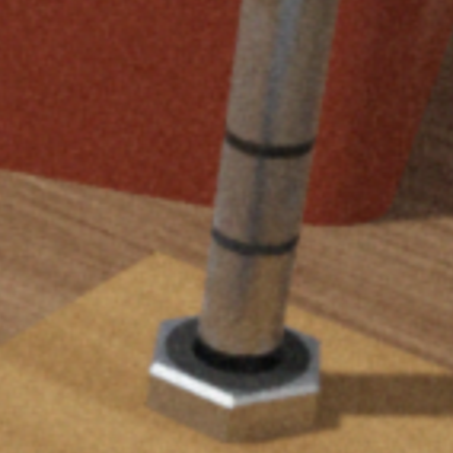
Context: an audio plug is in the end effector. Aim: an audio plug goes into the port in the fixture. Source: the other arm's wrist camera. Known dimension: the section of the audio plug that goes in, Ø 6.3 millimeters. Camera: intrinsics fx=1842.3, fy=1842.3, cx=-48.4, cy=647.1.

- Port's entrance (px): (237, 351)
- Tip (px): (238, 343)
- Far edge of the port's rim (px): (241, 328)
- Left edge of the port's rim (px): (191, 345)
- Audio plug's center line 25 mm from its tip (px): (287, 20)
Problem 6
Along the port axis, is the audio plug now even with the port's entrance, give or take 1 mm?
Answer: Yes
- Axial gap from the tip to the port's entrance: 0.6 mm
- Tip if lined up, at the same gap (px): (238, 343)
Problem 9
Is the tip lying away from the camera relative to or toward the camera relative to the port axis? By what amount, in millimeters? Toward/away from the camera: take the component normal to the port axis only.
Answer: 0.0 mm
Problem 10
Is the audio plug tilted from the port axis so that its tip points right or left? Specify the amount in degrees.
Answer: 0°
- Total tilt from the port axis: 0°
